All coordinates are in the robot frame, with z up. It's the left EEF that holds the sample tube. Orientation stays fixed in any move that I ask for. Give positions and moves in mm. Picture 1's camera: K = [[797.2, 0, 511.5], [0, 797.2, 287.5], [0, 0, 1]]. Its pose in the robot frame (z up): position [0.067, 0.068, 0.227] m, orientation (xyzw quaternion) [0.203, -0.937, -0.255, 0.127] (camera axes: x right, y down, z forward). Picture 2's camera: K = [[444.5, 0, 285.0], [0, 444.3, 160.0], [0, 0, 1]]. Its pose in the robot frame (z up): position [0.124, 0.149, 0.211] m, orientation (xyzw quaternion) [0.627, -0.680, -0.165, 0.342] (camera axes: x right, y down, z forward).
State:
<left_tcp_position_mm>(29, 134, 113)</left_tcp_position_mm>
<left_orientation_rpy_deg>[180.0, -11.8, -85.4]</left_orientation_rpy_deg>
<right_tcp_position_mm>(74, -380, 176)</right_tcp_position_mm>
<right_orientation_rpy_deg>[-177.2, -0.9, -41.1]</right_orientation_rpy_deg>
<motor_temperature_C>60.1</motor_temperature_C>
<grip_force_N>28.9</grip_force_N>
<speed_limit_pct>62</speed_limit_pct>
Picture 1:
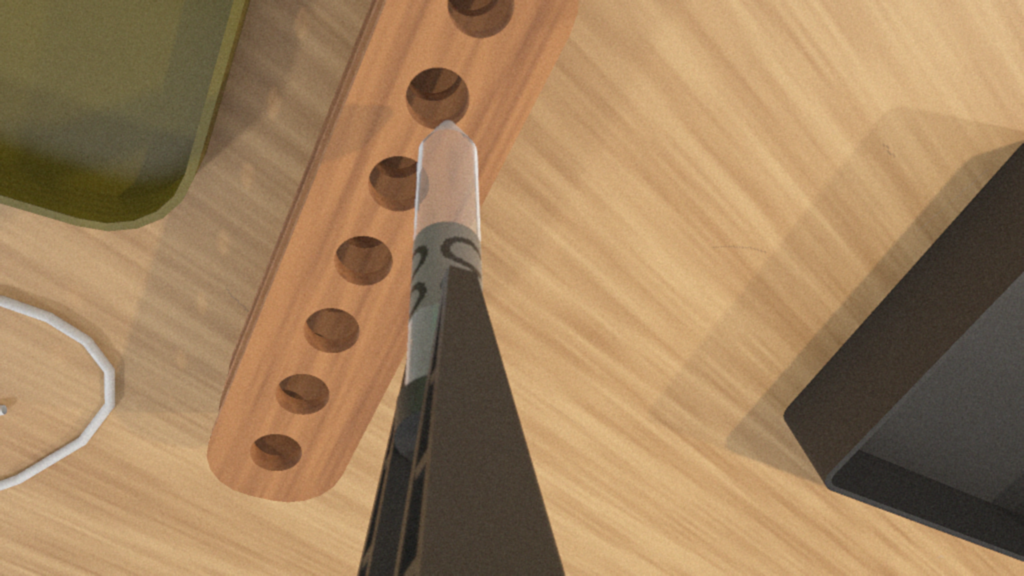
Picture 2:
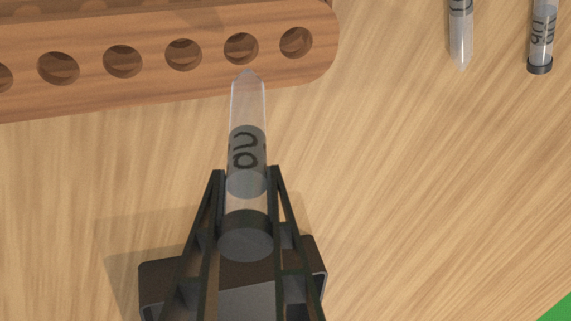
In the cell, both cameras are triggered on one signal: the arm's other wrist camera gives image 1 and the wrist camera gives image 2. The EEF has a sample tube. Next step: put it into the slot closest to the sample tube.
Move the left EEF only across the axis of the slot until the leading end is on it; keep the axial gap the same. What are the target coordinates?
(31, 134, 113)
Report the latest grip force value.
28.9 N
